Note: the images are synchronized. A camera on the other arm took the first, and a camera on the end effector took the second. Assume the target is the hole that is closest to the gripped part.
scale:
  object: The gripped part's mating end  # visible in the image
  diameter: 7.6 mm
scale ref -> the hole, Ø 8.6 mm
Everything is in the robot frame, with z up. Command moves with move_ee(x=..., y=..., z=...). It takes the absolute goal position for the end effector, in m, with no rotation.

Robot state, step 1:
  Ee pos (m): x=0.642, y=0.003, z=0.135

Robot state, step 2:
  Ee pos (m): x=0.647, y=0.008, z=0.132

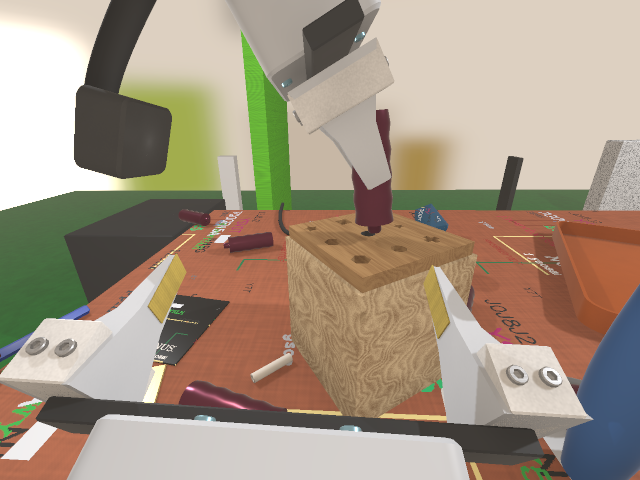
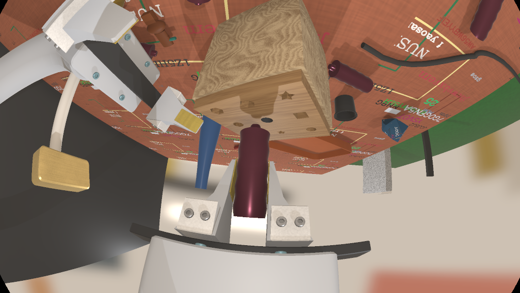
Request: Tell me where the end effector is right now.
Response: x=0.647, y=0.008, z=0.132
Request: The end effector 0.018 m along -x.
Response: move_ee(x=0.629, y=0.008, z=0.132)
